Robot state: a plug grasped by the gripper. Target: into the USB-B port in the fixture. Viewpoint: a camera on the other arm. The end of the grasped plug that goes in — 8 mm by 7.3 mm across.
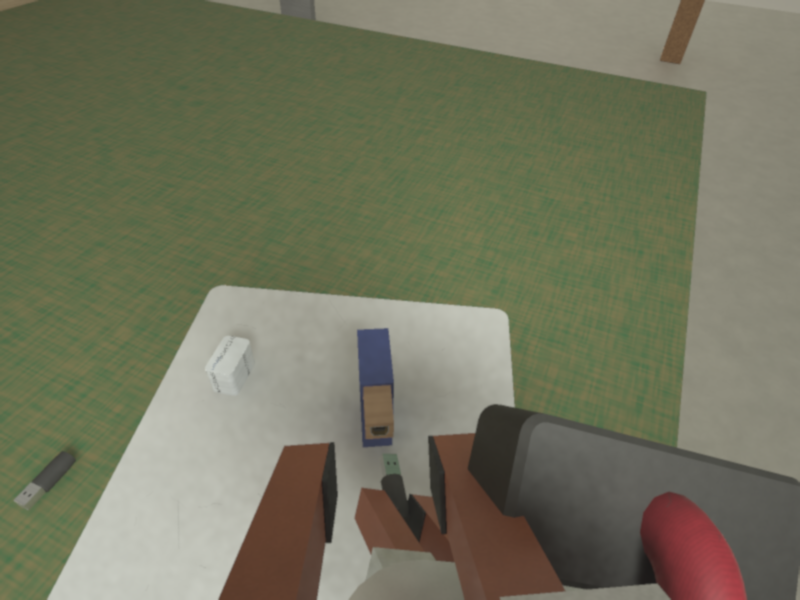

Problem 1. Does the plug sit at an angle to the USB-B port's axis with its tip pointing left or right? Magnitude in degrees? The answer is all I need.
6° left

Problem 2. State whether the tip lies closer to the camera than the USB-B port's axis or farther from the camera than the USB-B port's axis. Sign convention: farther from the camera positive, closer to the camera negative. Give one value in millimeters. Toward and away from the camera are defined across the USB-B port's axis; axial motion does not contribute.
0.2

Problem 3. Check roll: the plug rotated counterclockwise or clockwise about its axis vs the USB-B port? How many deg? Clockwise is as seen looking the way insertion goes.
Unclear from this view: somewhere between 40° clockwise and 11° clockwise. A closer look or another angle would help.

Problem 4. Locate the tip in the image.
[387, 457]

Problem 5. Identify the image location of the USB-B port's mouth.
[379, 431]

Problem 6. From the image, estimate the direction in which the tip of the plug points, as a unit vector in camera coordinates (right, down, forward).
[-0.20, -0.69, 0.70]

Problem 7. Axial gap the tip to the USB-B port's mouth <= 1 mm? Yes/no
no

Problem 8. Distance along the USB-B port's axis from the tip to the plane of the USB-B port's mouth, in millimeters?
15.5 mm

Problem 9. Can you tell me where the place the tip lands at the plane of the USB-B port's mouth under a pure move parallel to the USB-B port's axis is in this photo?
[385, 430]

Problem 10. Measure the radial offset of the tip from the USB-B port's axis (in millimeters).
2.8
